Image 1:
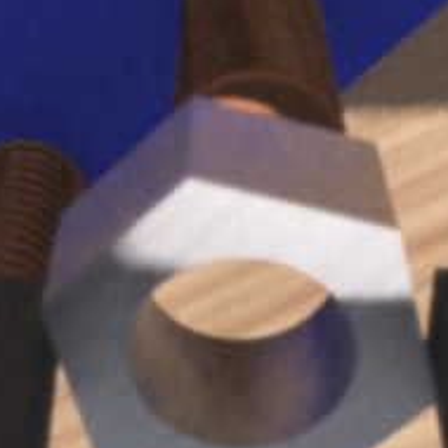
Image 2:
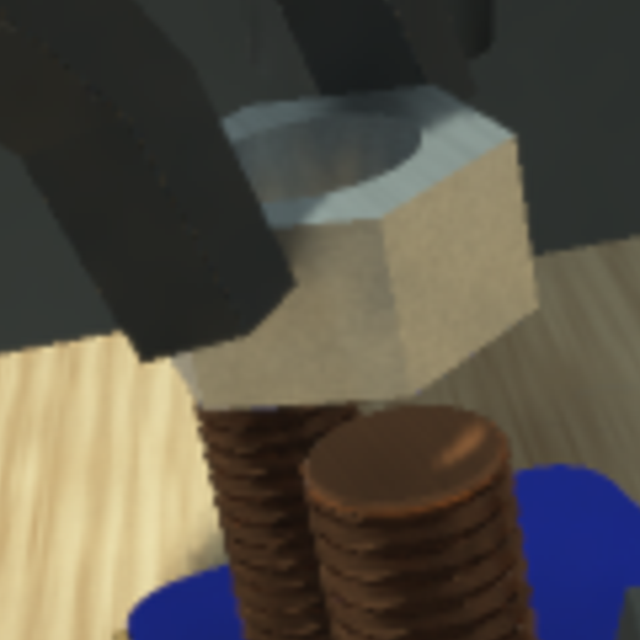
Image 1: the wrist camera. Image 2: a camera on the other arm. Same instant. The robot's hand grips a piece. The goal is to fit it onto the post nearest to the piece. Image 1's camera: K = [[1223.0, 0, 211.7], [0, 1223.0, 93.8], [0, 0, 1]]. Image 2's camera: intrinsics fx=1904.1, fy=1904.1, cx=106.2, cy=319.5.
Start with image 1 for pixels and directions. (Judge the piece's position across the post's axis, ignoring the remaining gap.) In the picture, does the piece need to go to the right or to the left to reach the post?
It needs to go to the right.
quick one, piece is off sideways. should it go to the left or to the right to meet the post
to the right
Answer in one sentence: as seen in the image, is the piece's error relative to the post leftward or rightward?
Its error is leftward.
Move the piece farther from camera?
No
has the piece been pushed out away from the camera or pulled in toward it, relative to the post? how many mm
pushed out away from the camera, 5 mm
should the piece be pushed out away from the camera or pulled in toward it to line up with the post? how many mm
pulled in toward the camera, 5 mm
